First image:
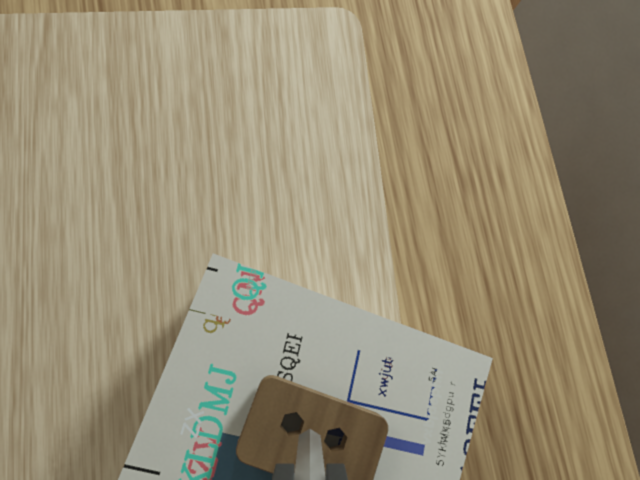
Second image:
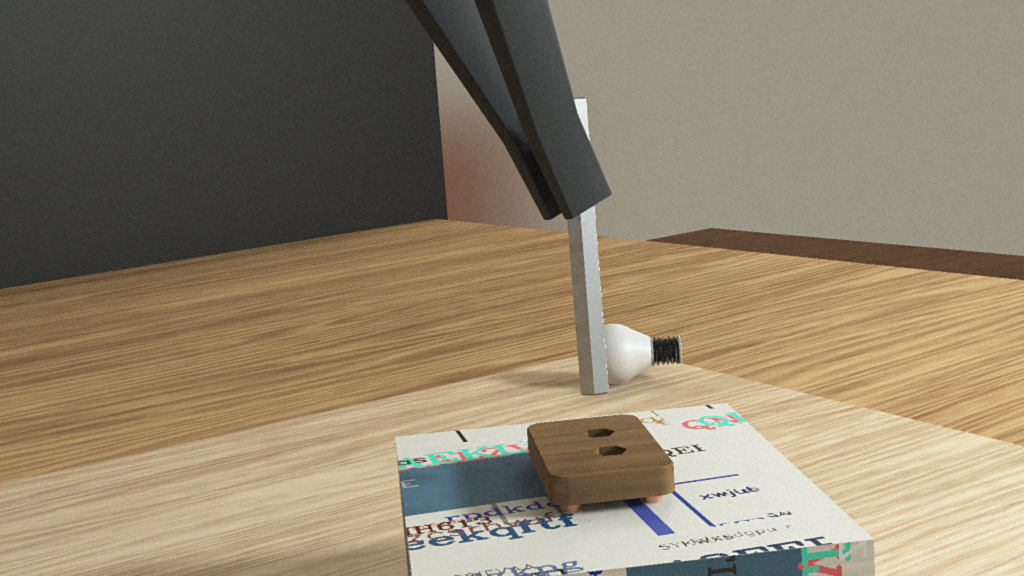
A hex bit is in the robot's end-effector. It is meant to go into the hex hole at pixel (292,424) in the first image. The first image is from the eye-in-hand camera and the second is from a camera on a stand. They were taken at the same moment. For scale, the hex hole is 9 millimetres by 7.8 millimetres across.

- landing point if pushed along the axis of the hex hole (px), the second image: (597, 439)
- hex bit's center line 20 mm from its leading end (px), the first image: (309, 455)
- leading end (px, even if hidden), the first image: (309, 441)
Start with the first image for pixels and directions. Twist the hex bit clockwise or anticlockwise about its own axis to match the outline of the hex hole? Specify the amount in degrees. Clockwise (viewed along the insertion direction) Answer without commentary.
19° clockwise
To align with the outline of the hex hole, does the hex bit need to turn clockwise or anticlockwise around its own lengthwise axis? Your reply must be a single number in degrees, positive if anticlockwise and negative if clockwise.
-19
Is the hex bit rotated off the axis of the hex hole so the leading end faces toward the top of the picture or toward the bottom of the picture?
down
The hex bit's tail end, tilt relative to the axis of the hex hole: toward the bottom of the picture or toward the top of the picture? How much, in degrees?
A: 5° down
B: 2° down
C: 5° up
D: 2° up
D
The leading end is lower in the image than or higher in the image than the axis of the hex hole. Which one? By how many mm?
3.1 mm lower
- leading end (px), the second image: (594, 393)
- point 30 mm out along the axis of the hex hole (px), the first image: (297, 445)
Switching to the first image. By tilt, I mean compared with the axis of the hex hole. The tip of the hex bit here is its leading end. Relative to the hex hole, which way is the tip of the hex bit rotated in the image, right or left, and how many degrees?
Right, 5 degrees
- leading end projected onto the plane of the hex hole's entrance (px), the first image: (306, 433)
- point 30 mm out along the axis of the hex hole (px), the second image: (591, 322)
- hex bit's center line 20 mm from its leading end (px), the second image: (589, 316)
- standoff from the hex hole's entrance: 12.4 mm
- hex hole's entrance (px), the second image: (598, 432)
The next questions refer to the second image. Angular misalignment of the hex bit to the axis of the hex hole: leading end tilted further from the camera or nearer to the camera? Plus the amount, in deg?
6° nearer
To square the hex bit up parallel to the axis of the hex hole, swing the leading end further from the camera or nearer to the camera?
further
